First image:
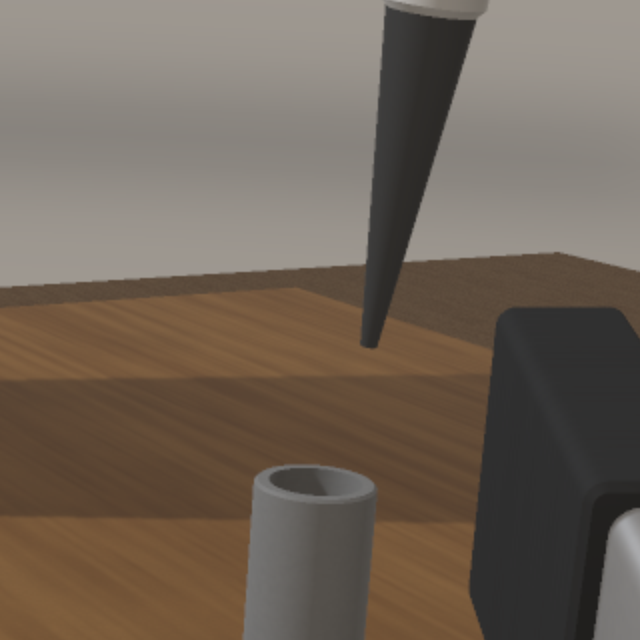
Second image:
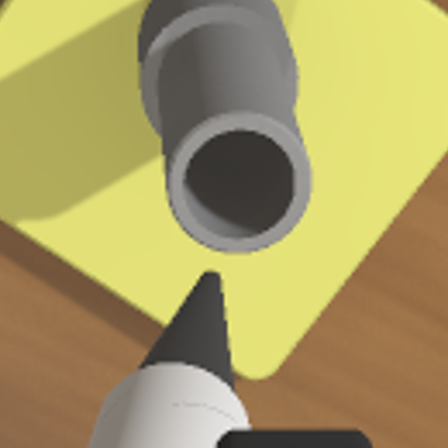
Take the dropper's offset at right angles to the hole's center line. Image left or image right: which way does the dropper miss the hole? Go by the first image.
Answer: Image right
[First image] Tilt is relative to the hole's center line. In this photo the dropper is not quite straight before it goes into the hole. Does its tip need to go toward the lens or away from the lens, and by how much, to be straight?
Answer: Toward the lens, 4°
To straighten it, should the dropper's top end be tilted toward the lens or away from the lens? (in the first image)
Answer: Away from the lens, 4 degrees.
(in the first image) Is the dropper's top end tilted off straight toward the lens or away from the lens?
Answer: Toward the lens, 4 degrees.
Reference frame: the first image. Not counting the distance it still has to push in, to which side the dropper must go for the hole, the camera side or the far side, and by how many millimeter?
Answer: To the camera side, 3 mm.
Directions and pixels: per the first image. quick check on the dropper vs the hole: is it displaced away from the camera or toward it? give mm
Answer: away from the camera, 3 mm
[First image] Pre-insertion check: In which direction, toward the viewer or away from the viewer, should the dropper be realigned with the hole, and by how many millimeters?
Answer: Toward the viewer, 3 mm
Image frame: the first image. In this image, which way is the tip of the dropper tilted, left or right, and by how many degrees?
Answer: Left, 5 degrees
